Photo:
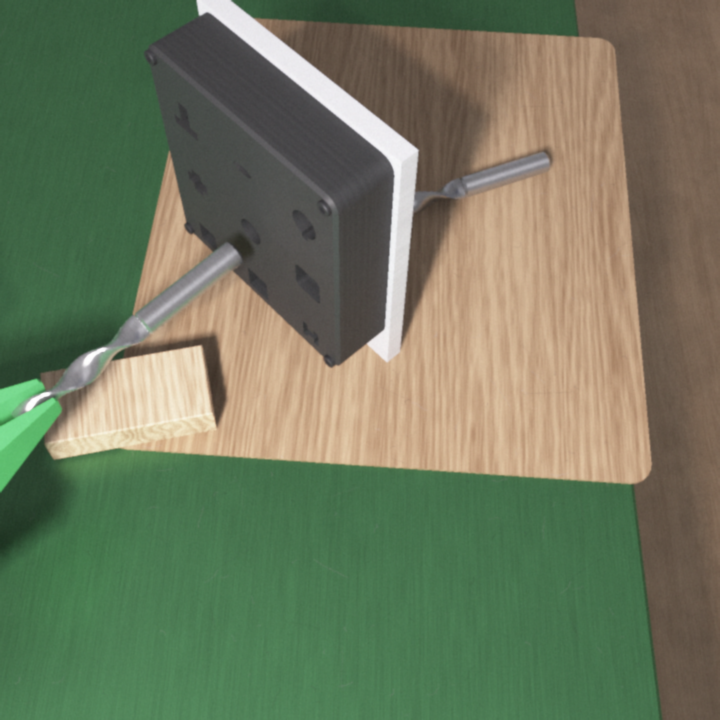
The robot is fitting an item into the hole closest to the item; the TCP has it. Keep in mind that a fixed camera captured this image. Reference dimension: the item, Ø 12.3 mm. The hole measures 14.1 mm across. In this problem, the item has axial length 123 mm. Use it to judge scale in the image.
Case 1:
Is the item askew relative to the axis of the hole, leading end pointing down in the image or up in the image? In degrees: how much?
3° up
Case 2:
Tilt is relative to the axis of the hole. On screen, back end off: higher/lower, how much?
Lower, 3°
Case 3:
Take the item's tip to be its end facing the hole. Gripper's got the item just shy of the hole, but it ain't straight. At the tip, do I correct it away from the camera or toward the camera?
Away
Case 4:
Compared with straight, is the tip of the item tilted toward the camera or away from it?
The tip is tilted 5° toward the camera.
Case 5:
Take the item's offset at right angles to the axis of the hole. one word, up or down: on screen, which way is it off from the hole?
down
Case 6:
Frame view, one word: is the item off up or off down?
down
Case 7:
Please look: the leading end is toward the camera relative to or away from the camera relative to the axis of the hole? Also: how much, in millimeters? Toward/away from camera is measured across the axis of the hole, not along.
1 mm away
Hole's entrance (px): (250, 231)
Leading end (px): (236, 251)
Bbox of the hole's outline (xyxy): [241, 218, 260, 244]
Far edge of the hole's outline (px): (246, 234)
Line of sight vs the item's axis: 77°
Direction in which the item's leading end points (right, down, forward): [0.73, -0.63, 0.26]
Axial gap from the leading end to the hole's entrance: 11 mm
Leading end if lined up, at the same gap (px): (232, 244)
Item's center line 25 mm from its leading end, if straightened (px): (193, 281)
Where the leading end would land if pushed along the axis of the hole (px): (254, 238)
